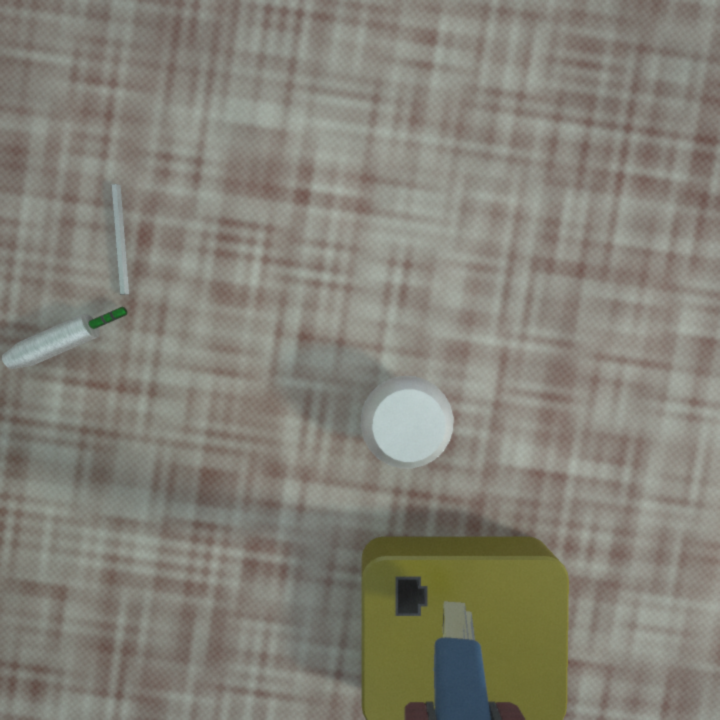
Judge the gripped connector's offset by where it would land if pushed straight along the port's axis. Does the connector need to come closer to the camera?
Yes.
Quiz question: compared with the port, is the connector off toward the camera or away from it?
Away from it
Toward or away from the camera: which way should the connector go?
Toward the camera
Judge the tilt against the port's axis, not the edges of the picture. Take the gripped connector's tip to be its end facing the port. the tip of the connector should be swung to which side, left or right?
left
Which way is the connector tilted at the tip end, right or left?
Right
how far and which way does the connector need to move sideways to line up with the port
13 mm left
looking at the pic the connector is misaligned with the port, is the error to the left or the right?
to the right
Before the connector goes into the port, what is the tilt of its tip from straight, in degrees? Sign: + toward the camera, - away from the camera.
+14°
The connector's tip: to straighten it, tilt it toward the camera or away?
Away, by 14°.
